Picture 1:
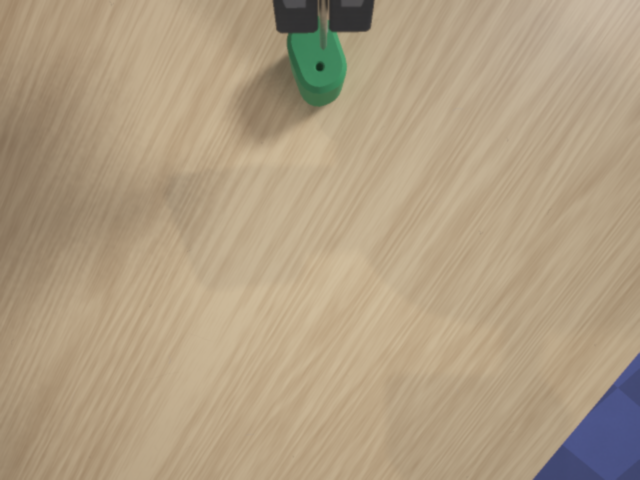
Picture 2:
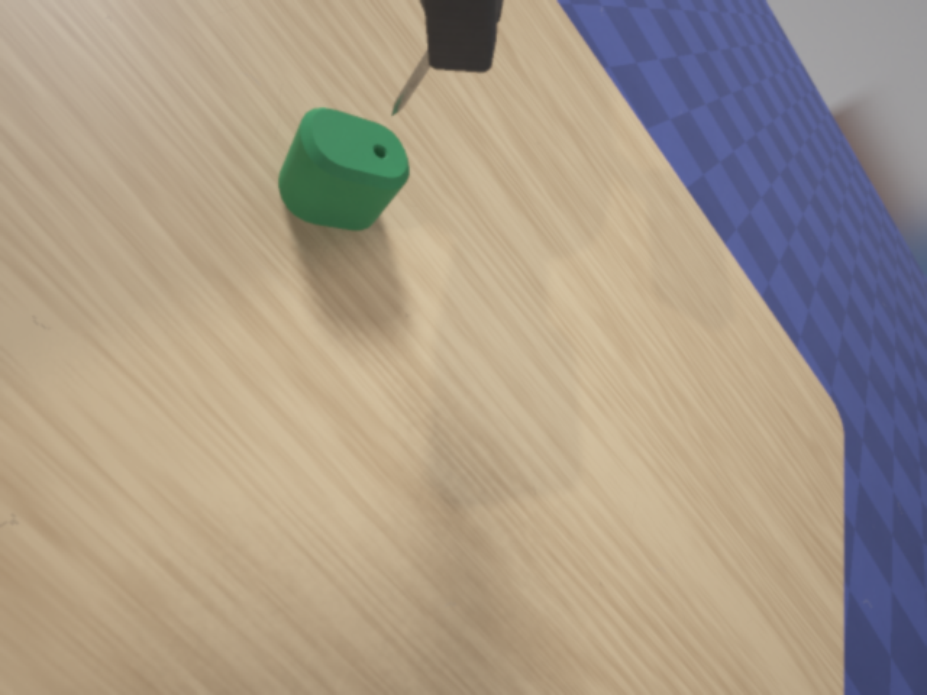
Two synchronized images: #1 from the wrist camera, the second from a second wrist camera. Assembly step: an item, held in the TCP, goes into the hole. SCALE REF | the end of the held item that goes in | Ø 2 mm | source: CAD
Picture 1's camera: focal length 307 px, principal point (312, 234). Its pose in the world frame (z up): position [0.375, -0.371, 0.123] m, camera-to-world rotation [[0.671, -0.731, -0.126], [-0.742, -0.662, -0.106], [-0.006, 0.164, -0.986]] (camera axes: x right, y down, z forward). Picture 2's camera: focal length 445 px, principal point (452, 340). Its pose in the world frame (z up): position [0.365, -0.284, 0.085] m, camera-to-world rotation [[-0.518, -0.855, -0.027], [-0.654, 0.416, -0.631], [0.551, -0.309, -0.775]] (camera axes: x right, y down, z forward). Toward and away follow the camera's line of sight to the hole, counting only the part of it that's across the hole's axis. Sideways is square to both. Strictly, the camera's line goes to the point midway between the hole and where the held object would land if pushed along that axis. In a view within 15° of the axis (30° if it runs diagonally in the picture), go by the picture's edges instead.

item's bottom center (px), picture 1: (323, 49)
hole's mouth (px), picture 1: (319, 66)
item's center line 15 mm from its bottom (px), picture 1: (323, 22)
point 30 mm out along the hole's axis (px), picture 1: (321, 15)
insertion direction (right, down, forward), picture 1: [0.01, -0.16, 0.99]
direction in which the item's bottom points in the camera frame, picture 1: [0.03, -0.16, 0.99]
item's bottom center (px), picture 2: (391, 115)
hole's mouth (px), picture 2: (380, 151)
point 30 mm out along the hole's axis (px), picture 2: (465, 24)
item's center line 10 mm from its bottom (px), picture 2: (417, 75)
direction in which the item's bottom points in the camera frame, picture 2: [-0.55, 0.28, 0.79]
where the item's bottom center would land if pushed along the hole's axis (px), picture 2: (374, 143)
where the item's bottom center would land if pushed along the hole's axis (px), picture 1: (322, 60)
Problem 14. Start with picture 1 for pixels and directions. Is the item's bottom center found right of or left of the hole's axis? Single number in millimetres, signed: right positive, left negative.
0.9
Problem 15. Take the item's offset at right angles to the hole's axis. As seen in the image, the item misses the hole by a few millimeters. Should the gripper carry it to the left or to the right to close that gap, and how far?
To the left, 0.9 mm
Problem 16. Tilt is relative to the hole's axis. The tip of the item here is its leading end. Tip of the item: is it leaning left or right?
Right.
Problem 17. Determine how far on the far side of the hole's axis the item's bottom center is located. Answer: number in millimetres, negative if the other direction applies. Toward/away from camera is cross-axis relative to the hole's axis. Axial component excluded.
1.8
